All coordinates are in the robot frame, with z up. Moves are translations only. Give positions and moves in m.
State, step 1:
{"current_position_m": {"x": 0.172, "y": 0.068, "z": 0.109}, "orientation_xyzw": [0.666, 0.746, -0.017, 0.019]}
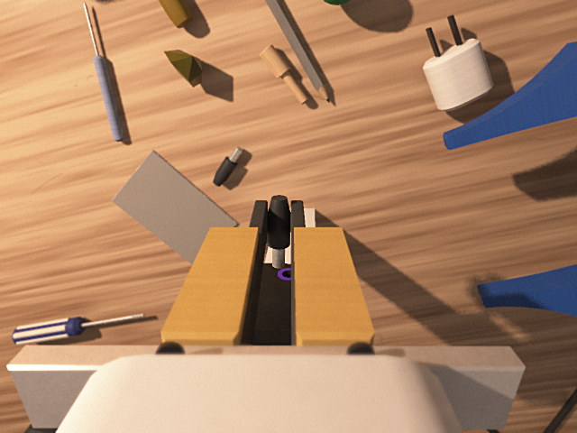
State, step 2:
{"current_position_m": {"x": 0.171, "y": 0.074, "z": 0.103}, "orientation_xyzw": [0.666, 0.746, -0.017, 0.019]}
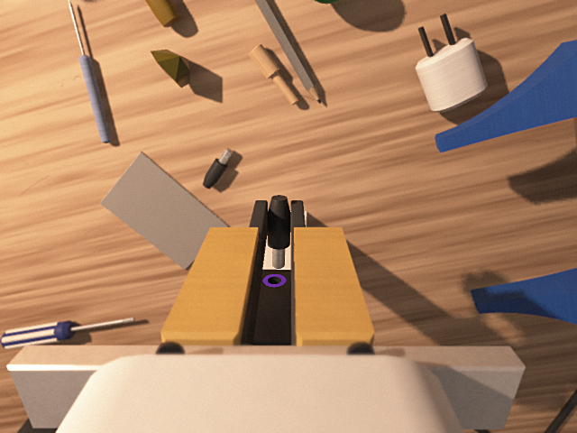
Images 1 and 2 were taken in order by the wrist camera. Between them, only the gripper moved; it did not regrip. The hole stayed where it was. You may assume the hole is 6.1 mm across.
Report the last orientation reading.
[0.666, 0.746, -0.017, 0.019]
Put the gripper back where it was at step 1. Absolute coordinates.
{"x": 0.172, "y": 0.068, "z": 0.109}
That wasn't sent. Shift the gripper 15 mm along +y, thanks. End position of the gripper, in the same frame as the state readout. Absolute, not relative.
{"x": 0.171, "y": 0.089, "z": 0.103}
